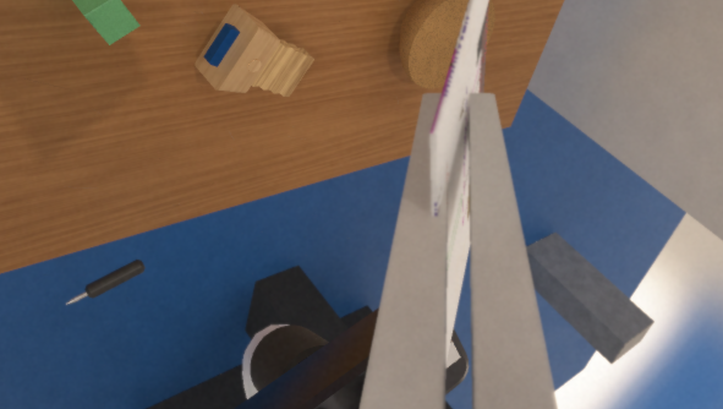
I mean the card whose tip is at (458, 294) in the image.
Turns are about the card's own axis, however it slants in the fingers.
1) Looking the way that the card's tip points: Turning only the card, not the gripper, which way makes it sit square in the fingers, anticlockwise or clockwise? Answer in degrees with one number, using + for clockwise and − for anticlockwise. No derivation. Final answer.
-10

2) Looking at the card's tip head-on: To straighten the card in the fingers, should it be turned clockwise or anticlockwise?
Clockwise

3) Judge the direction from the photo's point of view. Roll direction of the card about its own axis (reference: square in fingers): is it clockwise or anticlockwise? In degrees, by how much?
10 degrees clockwise
